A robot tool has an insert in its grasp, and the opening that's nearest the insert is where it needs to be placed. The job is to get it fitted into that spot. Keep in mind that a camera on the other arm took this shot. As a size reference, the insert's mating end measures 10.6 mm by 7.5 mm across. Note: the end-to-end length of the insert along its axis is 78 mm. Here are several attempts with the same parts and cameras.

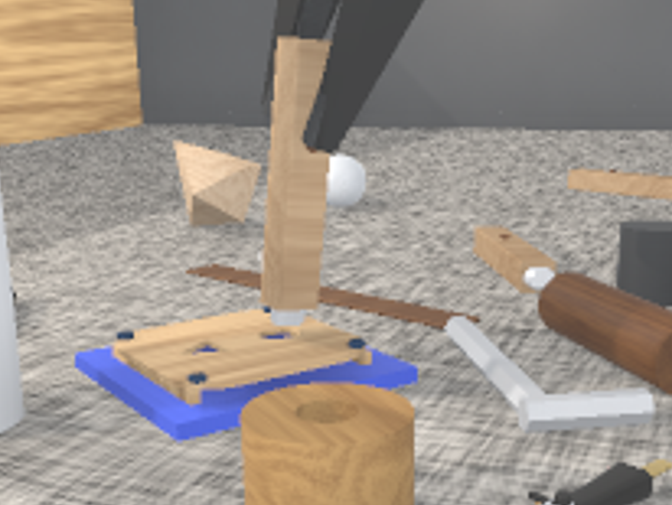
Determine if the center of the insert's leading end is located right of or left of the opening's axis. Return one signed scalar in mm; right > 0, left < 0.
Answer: 2.1
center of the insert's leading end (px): (287, 323)
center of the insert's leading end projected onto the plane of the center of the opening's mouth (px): (287, 332)

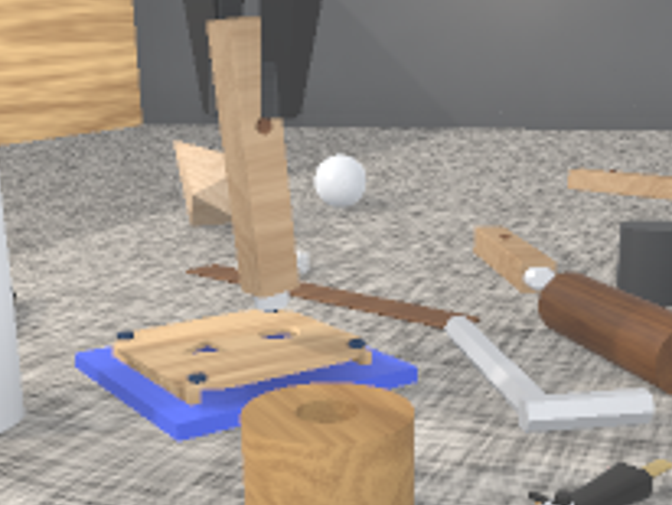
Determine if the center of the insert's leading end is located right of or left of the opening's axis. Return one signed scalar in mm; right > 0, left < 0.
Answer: -1.9
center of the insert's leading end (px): (272, 306)
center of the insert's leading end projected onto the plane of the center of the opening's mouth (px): (273, 334)

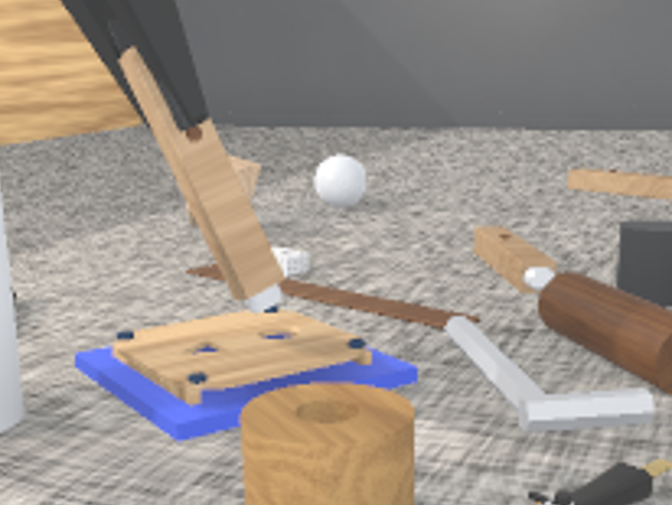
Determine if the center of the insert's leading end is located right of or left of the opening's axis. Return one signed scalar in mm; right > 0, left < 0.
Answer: -3.1
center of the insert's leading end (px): (268, 306)
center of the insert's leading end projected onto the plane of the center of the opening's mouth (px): (269, 335)
